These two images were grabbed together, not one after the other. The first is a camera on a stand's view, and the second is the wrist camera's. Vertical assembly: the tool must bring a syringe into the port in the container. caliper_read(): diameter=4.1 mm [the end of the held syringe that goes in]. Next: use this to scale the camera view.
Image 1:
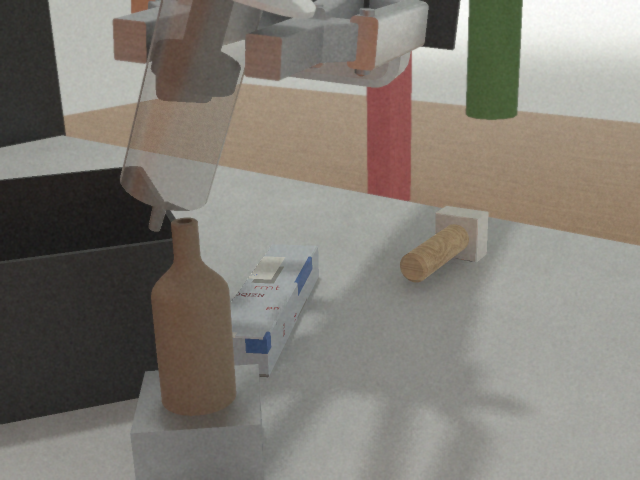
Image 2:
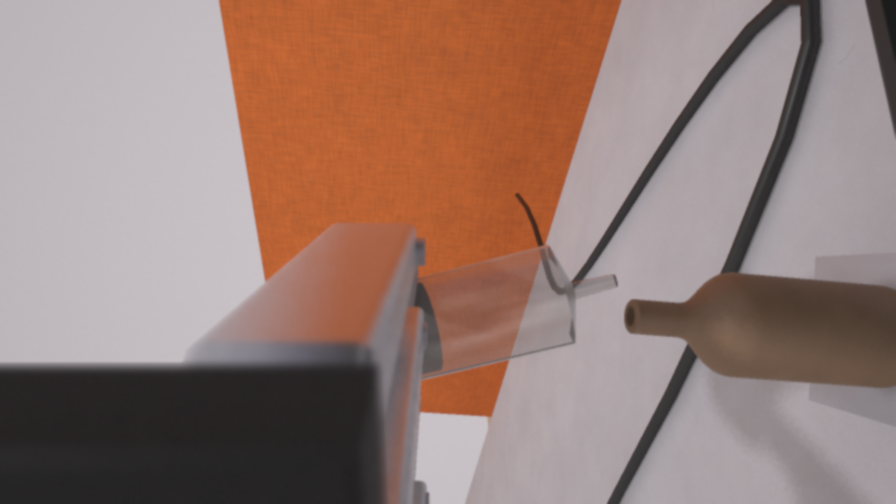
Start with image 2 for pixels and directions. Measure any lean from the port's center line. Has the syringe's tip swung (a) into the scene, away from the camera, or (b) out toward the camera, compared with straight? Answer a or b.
b
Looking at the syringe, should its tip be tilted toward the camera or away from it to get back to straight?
away
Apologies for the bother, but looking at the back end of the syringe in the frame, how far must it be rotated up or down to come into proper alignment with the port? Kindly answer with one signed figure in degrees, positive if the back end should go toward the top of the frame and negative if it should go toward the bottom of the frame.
+19°
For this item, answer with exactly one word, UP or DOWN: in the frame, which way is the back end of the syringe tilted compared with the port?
DOWN
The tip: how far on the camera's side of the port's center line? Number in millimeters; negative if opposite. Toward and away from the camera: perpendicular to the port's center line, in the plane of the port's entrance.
-7.6
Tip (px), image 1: (154, 228)
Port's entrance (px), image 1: (184, 221)
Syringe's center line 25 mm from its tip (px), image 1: (175, 148)
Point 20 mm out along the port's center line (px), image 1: (178, 152)
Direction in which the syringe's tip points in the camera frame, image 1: [-0.31, 0.84, 0.45]
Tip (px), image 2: (615, 280)
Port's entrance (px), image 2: (630, 316)
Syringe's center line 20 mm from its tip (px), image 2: (531, 301)
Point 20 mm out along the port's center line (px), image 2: (540, 309)
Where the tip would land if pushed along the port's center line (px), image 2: (618, 280)
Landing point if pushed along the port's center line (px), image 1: (154, 230)
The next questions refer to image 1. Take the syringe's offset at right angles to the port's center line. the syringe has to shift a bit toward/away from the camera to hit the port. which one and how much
away, 6.7 mm
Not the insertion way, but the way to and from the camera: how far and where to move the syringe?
6.7 mm farther from the camera
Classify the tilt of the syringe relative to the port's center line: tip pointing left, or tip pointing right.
Left
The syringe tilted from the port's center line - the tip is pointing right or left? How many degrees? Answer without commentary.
17° left
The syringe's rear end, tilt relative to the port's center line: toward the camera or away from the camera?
Toward
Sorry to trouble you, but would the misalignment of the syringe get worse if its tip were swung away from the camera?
Yes
